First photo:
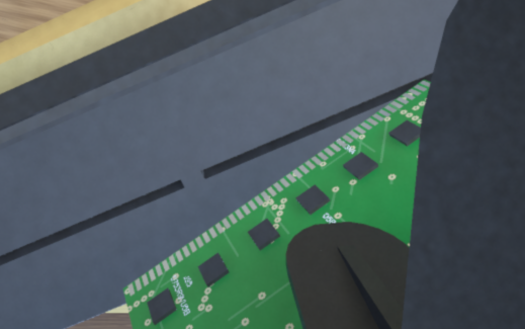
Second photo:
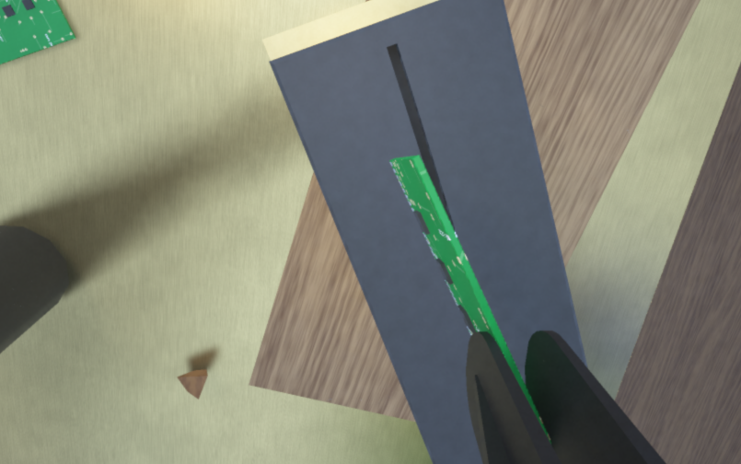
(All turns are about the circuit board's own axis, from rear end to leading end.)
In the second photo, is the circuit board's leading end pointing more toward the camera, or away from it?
away
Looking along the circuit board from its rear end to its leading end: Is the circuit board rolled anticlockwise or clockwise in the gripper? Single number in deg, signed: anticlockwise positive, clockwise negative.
+26
